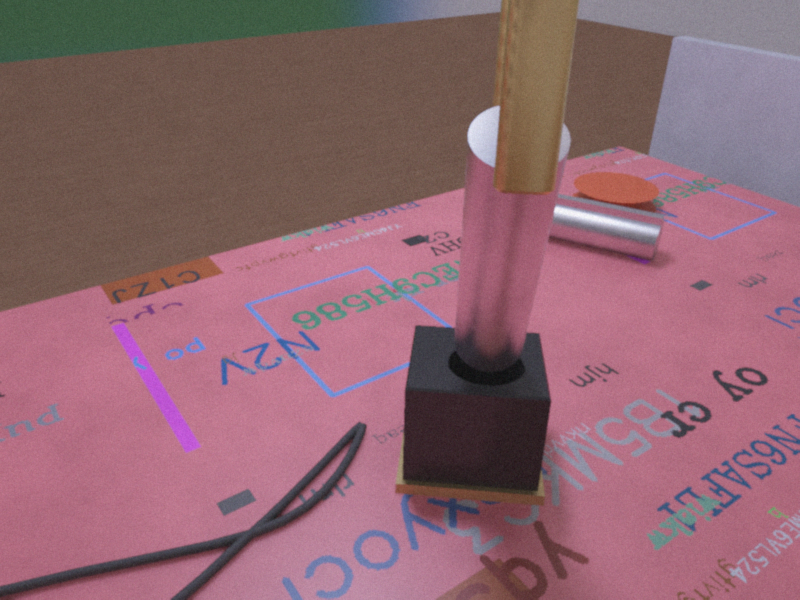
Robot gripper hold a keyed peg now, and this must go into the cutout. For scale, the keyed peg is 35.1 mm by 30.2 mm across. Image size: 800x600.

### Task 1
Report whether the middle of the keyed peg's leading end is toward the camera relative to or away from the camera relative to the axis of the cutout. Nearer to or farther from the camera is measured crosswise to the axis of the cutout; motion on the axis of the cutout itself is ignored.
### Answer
toward

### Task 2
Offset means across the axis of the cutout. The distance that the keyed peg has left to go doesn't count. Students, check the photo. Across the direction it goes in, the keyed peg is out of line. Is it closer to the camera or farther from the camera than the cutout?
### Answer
Closer

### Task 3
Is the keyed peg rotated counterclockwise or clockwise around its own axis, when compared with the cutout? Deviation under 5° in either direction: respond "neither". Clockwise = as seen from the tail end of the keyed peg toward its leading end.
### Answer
neither

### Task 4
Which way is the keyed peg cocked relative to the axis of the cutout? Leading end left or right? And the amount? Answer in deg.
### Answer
left, 2°

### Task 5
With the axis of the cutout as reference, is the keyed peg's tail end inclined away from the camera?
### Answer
no

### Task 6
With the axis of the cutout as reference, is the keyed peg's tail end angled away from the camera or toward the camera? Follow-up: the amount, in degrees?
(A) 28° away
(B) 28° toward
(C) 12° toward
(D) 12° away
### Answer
B
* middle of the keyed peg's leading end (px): [488, 341]
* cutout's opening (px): [486, 363]
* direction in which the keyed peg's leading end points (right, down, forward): [0.03, 0.57, 0.82]
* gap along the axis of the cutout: 12.8 mm
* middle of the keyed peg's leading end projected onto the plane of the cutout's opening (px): [486, 366]
